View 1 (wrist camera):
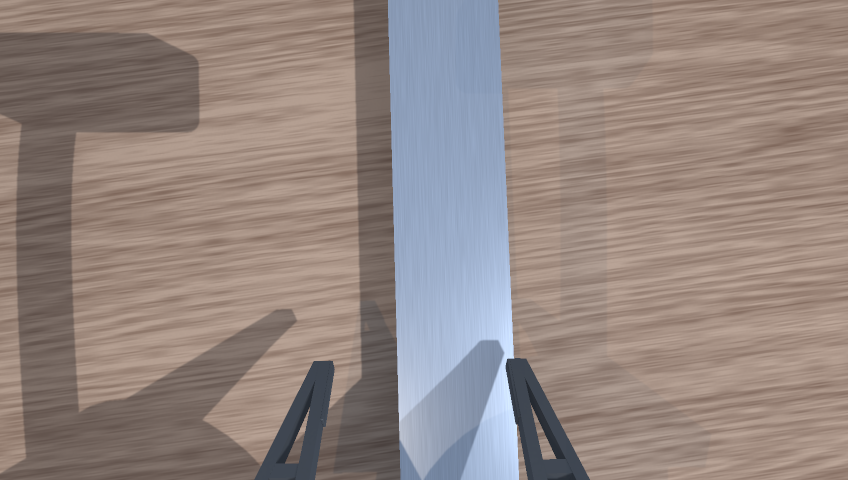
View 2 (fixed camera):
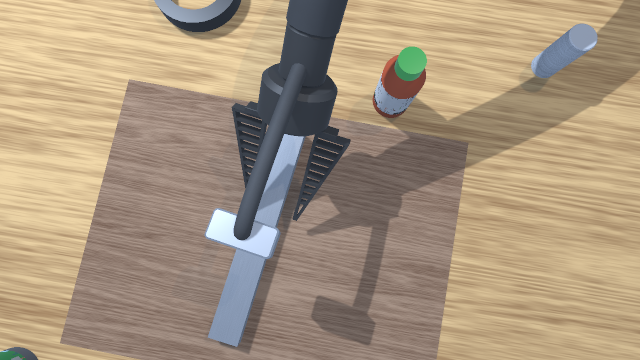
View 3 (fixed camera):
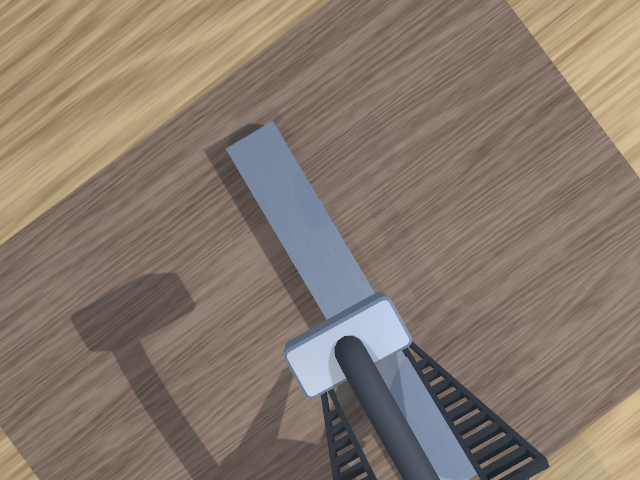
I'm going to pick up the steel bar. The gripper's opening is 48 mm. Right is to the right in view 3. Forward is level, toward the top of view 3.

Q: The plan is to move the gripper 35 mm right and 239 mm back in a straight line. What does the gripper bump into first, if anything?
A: The bottle
